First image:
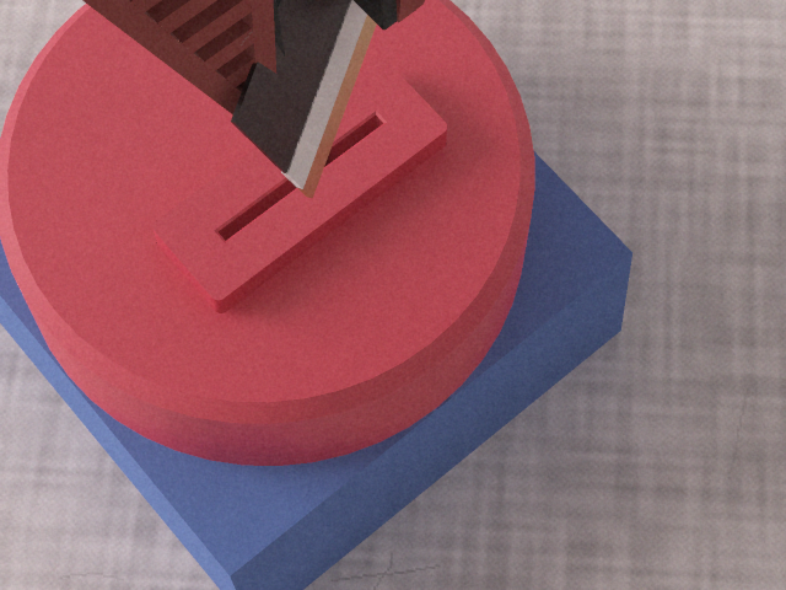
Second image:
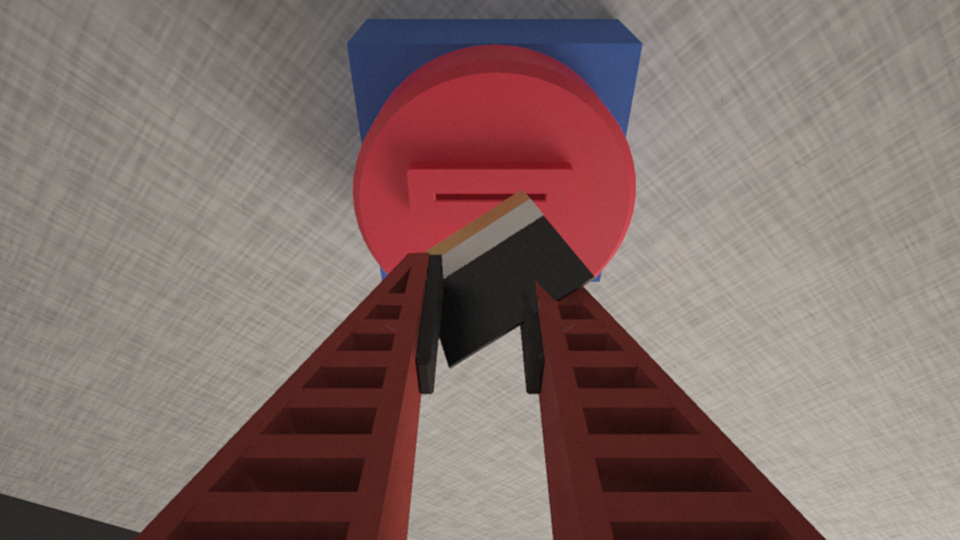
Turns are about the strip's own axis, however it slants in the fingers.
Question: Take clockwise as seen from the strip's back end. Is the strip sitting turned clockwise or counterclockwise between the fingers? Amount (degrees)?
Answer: Counterclockwise, 29°
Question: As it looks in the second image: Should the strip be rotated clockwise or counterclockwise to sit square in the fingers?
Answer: Clockwise
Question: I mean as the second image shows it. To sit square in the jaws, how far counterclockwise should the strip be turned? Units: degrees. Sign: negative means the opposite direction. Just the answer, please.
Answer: -29
